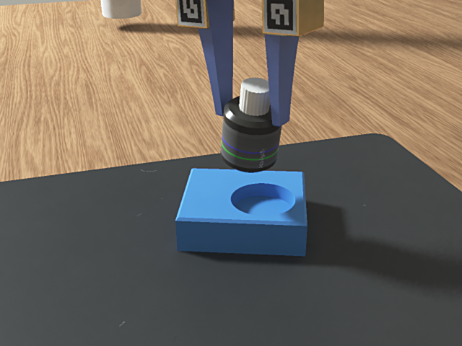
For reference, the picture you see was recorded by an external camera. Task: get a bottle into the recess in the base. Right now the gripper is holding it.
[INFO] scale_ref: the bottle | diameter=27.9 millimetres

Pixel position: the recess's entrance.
x=262, y=198
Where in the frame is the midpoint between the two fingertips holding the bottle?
x=251, y=119
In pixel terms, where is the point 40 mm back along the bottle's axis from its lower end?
x=256, y=87
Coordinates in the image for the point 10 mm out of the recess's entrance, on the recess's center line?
x=263, y=181
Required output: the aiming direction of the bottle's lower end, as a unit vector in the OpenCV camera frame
[-0.07, 0.79, 0.61]
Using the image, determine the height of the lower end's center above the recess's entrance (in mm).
22 mm
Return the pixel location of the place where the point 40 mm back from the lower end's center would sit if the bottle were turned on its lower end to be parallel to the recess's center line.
x=249, y=80
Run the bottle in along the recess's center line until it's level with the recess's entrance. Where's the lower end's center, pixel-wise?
x=248, y=196
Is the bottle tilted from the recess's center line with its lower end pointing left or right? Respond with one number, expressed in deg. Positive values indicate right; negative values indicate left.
-5
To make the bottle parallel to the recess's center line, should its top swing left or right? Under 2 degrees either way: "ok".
left
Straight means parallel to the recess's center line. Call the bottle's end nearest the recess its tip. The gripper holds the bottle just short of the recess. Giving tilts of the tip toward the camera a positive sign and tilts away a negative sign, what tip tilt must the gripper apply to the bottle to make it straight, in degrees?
+10°
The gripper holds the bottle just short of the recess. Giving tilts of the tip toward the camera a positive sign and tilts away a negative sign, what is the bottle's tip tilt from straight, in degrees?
-10°
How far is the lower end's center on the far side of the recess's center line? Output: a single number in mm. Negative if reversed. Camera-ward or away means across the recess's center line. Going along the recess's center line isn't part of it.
2
